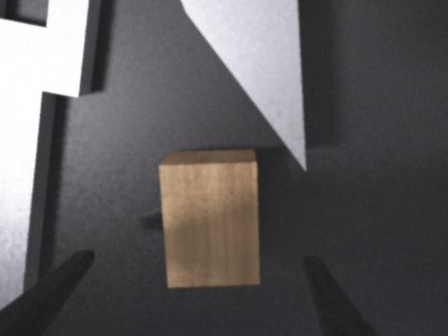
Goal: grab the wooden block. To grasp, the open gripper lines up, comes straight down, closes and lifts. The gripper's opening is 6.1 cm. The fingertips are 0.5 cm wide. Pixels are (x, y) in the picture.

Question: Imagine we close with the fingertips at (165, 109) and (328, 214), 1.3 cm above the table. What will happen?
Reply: It slips out as the fingers close.
